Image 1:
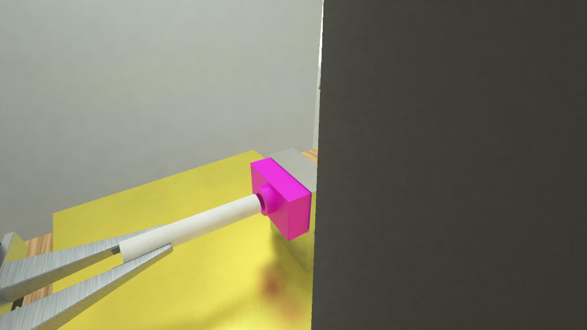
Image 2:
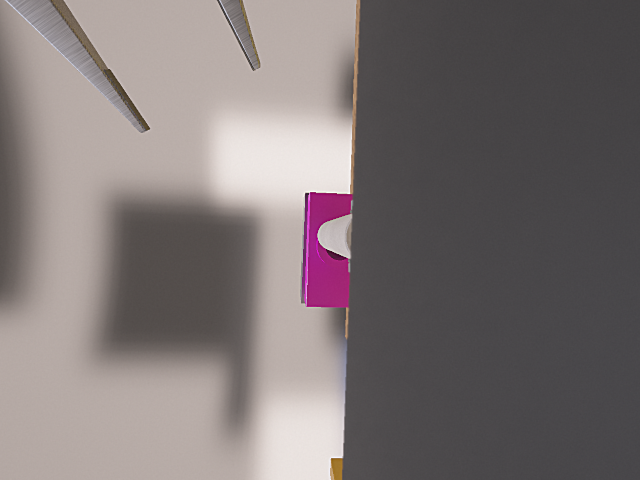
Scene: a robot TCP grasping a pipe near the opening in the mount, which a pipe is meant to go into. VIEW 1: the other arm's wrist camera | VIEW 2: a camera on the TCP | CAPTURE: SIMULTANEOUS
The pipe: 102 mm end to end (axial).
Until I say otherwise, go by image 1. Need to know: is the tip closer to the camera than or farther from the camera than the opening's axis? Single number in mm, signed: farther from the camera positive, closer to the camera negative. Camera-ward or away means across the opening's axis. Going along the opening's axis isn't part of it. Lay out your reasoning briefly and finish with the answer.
Tip at (256, 203), opening at (260, 201)
Gap along the axis ≈ 6.8 mm
Pushed straight in, it lands at (263, 200)
Its miss has a component of 3.2 px closer to the camera
Scale that way ≈ 0.37 px/mm
Offset = 3.2 / 0.37 = 8.6 mm
Answer: -8.6

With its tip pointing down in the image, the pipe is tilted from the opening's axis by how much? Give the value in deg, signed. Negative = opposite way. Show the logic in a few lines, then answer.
Tip at (256, 203)
50 mm back along its center line: (199, 225)
If it were straight, that would be at (199, 225)
The difference has a component of 0.1 px up in the image
At about 1.27 px/mm, that's 0.1 / 1.27 = 0.1 mm
Its back end leans asin(0.1 / 50) = 0° that way
Answer: 0
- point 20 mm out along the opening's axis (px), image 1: (240, 209)
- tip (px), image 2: (332, 235)
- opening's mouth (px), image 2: (339, 245)
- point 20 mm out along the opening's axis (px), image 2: (345, 247)
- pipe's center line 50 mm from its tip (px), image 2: (345, 236)
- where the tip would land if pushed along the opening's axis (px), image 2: (330, 235)
